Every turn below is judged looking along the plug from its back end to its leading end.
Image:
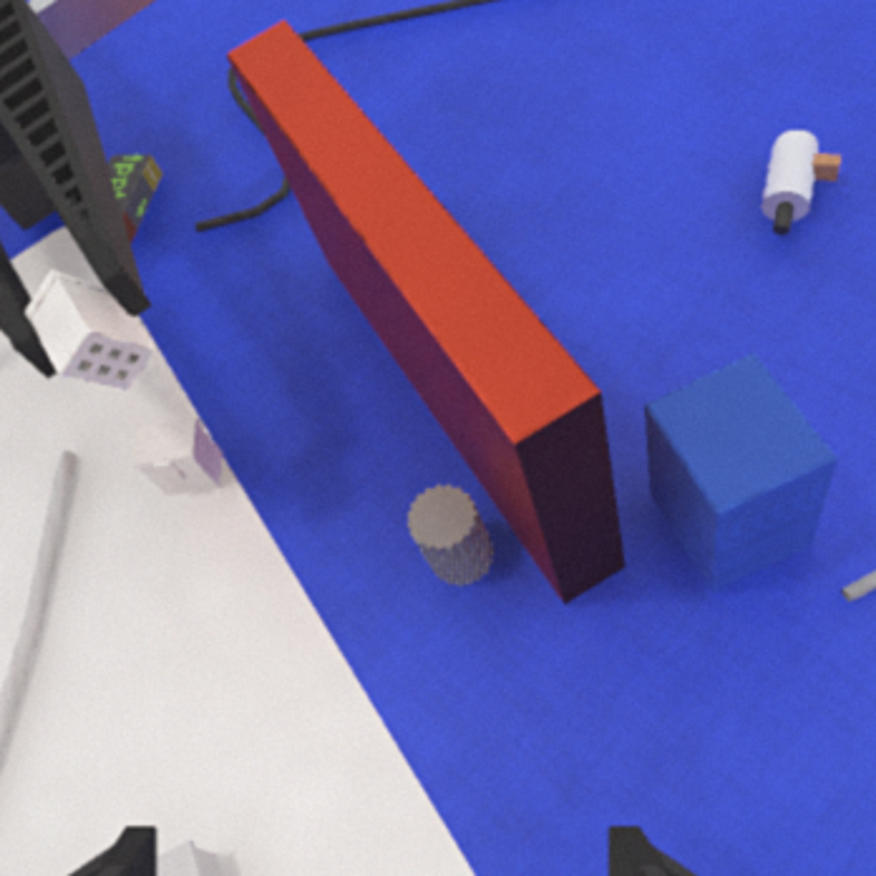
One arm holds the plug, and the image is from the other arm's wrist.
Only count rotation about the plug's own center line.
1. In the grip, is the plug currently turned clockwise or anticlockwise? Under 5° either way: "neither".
clockwise

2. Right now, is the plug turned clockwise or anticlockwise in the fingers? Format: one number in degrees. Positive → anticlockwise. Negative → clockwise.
-26
